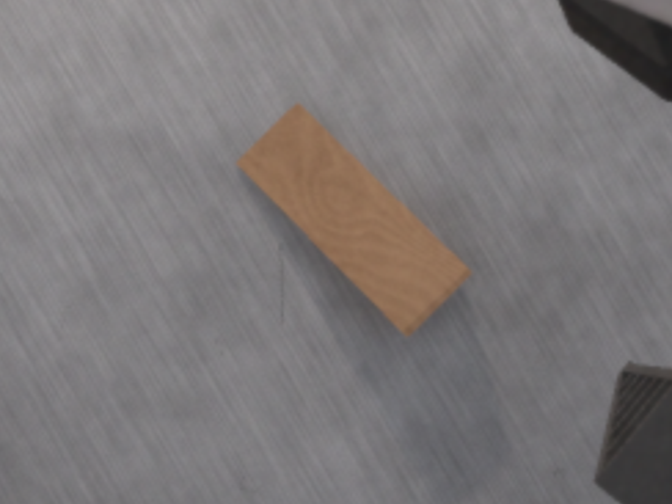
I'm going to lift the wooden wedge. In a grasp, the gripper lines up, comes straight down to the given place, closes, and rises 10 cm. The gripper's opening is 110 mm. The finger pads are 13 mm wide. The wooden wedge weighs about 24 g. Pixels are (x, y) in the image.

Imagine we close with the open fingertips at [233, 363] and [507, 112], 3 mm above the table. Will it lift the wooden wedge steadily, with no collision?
Yes
